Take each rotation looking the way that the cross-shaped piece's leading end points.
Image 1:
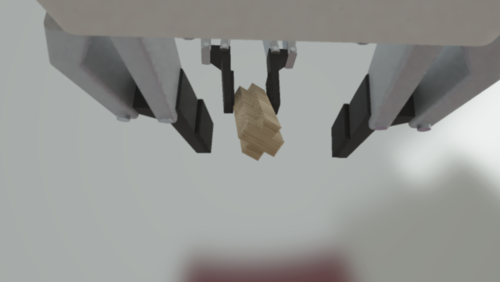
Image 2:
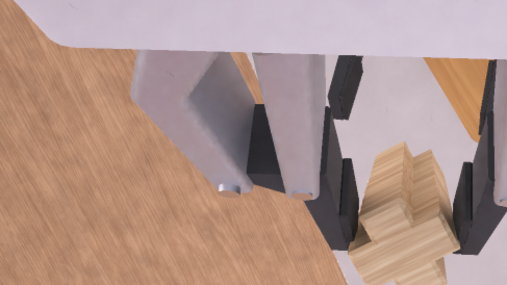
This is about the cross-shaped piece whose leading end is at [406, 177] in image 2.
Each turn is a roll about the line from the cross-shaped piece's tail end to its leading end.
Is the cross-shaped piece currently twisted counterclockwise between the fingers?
Yes

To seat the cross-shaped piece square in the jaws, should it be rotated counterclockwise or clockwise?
Clockwise
